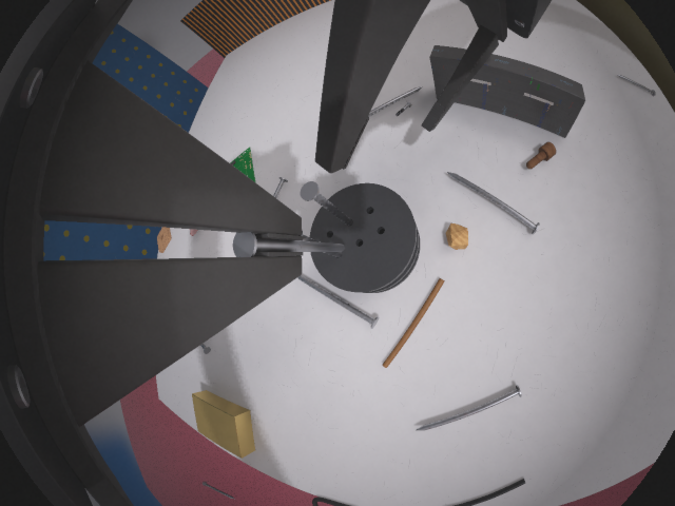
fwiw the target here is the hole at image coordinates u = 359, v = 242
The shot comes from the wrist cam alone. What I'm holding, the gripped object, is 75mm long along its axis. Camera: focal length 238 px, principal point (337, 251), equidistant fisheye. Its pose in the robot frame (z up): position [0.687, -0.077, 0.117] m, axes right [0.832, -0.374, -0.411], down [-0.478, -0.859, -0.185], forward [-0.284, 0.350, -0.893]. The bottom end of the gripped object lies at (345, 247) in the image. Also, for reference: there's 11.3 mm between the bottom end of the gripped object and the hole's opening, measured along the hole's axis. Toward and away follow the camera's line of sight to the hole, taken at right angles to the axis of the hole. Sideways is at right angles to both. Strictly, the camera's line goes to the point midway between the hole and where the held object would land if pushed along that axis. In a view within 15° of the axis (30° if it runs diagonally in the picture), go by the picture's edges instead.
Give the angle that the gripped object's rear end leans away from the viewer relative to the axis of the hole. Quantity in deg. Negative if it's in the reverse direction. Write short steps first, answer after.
Tip at (345, 247)
50 mm back along its center line: (293, 246)
If it were straight, that would be at (294, 221)
The difference has a component of 9.8 px toward the viewer
At about 2.11 px/mm, that's 9.8 / 2.11 = 4.6 mm
Its rear end leans asin(4.6 / 50) = 5° that way, so its tip points away from the viewer
So: -5
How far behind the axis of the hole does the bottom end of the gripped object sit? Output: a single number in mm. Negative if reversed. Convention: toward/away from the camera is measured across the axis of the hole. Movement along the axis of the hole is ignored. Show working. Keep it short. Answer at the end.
Tip at (345, 247), hole at (359, 242)
Gap along the axis ≈ 11.3 mm
Pushed straight in, it lands at (352, 251)
Its miss has a component of 1.5 px away from the viewer
Scale that way ≈ 1.53 px/mm
Offset = 1.5 / 1.53 = 1.0 mm
So: 1.0
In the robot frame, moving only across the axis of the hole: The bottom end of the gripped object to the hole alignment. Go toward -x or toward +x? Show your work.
Move toward the bottom of the picture ≈ -6.7 mm, along [-0.85, -0.53, 0.00]
Move away from the viewer ≈ -1.0 mm, along [-0.53, 0.85, 0.00]
x: -6.7 × -0.85 + -1.0 × -0.53 = 6.2 mm
So: +x
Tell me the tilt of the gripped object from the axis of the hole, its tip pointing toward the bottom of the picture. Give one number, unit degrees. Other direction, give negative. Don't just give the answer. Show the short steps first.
Tip at (345, 247)
50 mm back along its center line: (293, 246)
If it were straight, that would be at (294, 221)
The difference has a component of 21.2 px toward the bottom of the picture
At about 2.67 px/mm, that's 21.2 / 2.67 = 7.9 mm
Its rear end leans asin(7.9 / 50) = 9° that way, so its tip points toward the top of the picture
So: -9
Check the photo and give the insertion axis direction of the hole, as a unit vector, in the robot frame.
[0.00, 0.00, -1.00]
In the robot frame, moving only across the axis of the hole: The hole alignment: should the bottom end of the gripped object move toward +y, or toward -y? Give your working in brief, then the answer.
Move toward the bottom of the picture ≈ -6.7 mm, along [-0.85, -0.53, 0.00]
Move away from the viewer ≈ -1.0 mm, along [-0.53, 0.85, 0.00]
y: -6.7 × -0.53 + -1.0 × 0.85 = 2.7 mm
So: +y
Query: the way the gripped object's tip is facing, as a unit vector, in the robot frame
[0.08, 0.16, -0.98]
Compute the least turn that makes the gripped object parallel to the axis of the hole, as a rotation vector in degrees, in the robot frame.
[-9, 5, 0]
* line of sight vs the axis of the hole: 23 deg
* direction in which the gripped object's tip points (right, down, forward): [0.41, 0.00, 0.91]
